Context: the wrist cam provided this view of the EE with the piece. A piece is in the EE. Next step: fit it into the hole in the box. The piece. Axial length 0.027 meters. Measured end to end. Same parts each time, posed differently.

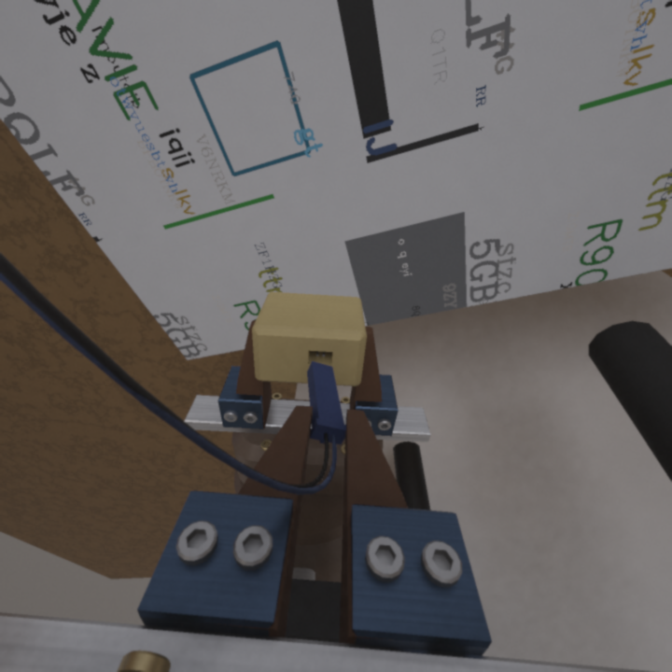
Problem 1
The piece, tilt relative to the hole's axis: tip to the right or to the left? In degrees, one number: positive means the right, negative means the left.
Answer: -8
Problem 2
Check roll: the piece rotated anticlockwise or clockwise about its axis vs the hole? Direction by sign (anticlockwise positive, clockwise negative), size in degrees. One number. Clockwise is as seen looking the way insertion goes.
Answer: -19
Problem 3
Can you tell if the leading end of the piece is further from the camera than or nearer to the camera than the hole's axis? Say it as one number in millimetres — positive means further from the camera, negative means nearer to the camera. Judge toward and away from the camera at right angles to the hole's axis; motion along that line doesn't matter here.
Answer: 2

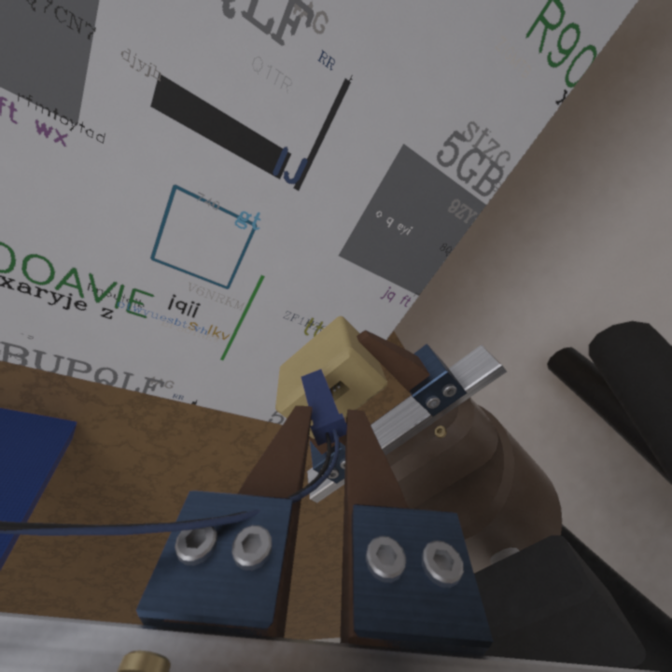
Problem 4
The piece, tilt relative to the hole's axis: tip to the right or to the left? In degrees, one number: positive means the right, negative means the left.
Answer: -8
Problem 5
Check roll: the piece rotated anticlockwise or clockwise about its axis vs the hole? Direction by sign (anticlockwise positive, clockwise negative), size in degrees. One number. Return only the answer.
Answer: -25
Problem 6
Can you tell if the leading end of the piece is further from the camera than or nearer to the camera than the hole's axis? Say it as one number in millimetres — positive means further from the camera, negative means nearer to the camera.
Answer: -10
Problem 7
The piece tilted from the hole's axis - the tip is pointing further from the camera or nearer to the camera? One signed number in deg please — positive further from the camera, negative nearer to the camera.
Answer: 4

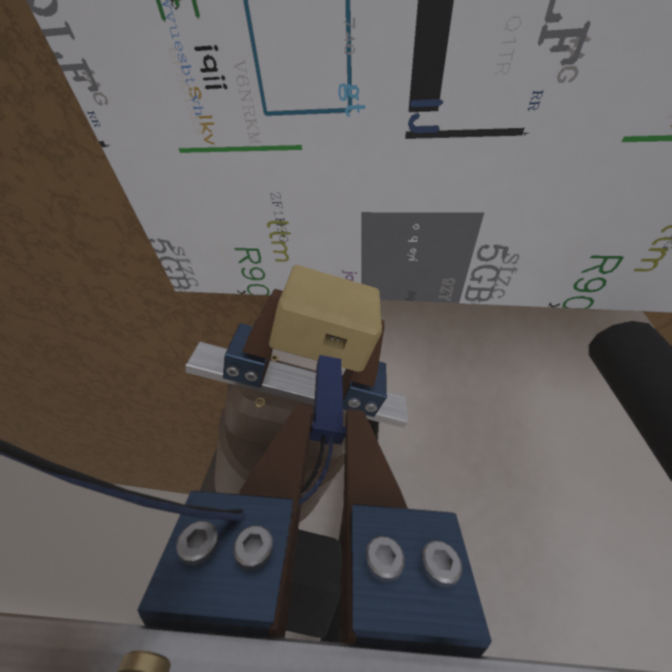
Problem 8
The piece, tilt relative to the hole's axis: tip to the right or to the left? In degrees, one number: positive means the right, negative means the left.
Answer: -4
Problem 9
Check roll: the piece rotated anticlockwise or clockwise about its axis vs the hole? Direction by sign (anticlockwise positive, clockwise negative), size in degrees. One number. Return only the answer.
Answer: 2
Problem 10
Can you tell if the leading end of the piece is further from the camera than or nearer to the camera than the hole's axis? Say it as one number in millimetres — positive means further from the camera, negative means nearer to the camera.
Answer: -2
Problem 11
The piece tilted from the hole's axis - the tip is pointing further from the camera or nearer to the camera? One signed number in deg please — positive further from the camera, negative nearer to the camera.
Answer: -1

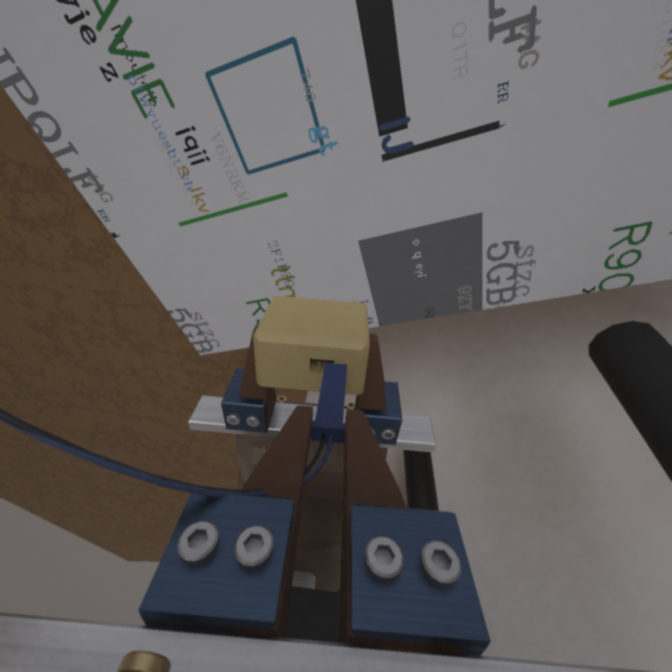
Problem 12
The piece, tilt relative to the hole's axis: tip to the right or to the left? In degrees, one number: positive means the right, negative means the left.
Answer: 1
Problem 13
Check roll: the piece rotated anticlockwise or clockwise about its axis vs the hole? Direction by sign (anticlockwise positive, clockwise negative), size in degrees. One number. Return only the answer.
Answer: 2
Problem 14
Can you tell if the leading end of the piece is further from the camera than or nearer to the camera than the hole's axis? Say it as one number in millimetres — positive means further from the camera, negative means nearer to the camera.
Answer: 0
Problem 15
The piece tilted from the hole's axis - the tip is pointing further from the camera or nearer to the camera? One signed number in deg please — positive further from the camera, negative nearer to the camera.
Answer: 0

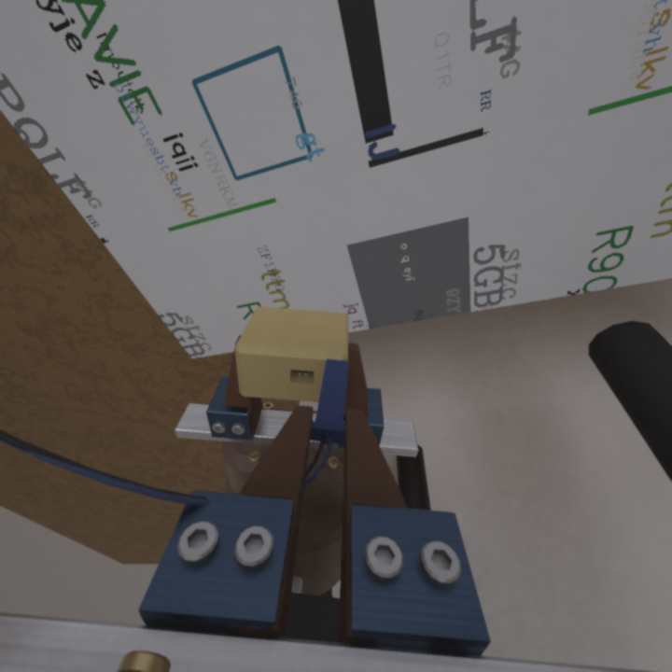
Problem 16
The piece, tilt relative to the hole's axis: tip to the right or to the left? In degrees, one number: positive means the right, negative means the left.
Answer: 2
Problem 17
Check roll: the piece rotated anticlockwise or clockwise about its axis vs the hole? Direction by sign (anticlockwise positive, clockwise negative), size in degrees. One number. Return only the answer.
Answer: 0
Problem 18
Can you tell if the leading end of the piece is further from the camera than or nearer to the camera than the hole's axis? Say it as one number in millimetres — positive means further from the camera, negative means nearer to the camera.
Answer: -7
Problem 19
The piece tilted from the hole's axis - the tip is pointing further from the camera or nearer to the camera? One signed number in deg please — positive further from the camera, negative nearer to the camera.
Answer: -4

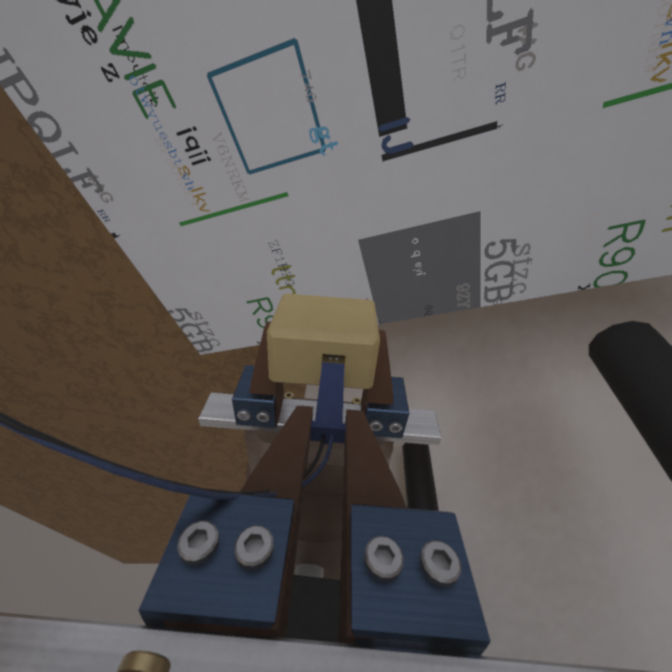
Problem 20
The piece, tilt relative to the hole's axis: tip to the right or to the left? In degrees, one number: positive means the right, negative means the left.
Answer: 0
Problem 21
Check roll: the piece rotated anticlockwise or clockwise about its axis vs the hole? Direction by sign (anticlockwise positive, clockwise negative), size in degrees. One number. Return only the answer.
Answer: 0
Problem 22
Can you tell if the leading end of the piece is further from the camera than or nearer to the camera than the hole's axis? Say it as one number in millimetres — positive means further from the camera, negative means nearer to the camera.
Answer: 0
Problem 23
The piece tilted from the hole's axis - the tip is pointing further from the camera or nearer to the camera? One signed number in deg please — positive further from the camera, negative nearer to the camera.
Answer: 0
